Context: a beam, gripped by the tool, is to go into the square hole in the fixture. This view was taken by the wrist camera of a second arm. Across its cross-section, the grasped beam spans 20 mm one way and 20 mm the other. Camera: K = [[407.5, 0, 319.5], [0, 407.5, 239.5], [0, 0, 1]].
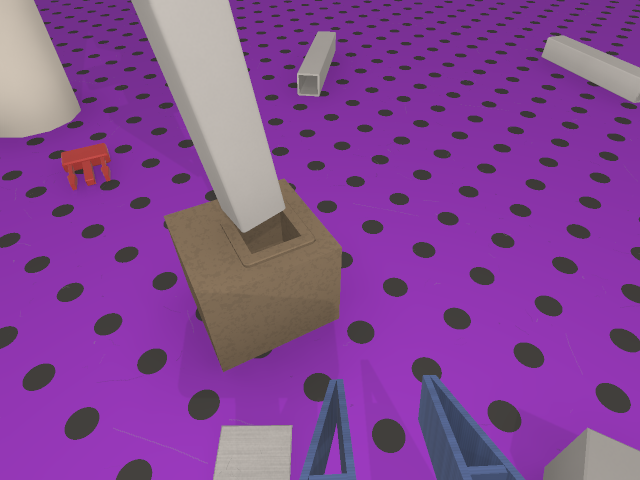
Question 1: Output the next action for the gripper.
Tilt the beam's upper end 8° right and 3° away from the camera, pivoting on its bottom. Turn it 7° clockwise, as seen from its upper end. Move the beam 4.1 mm right and 5.7 mm towards the camera. Then push it straight in.
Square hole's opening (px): (266, 229)
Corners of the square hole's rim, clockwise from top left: (232, 222), (279, 206), (301, 235), (251, 254)
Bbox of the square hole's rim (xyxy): [232, 206, 301, 254]
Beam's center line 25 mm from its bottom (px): (235, 157)
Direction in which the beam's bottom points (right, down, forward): [0.14, 0.67, 0.73]
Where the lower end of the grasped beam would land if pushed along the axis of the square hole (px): (255, 221)
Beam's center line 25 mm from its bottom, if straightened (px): (244, 153)
